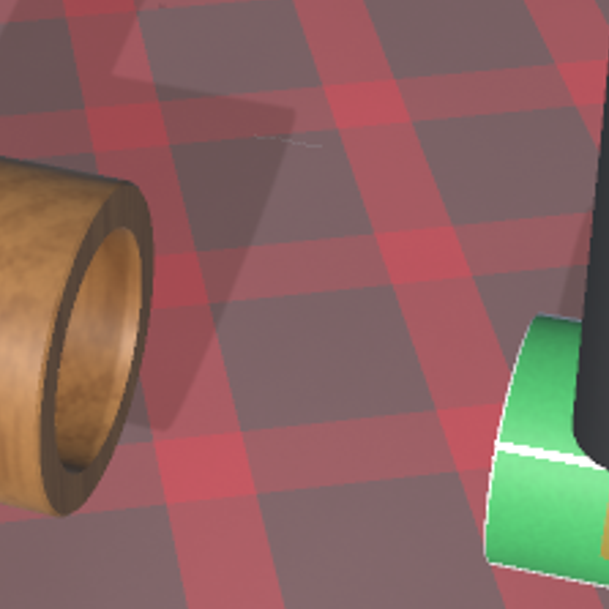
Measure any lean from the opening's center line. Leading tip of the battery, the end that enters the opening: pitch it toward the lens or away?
Toward the lens
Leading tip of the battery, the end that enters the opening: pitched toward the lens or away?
Away
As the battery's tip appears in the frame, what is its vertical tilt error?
Tip tilted down
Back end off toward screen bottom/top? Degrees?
Toward screen top, 1.8°
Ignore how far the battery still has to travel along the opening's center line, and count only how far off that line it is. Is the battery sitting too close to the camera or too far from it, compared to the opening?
Too close
